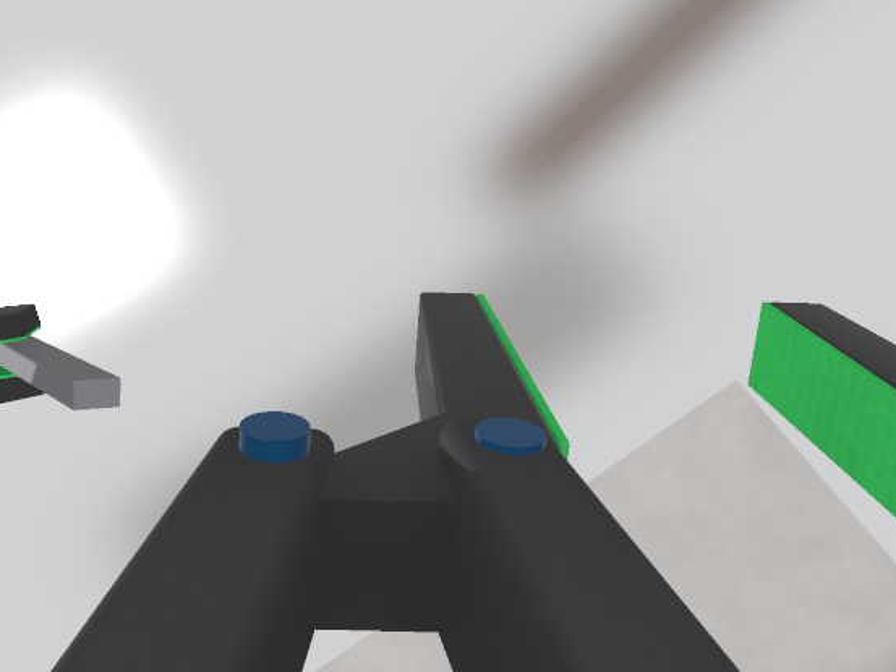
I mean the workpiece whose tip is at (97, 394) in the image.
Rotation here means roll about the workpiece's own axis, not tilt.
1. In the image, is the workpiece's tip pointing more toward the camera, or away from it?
toward

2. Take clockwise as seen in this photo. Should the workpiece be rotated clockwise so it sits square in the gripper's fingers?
no

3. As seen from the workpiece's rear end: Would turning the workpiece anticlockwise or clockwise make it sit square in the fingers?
clockwise

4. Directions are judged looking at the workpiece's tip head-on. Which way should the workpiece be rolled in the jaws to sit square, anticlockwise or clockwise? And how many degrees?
19 deg anticlockwise

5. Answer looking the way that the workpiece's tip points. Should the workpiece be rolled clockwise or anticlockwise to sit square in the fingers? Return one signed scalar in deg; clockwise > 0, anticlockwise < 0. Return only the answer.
19
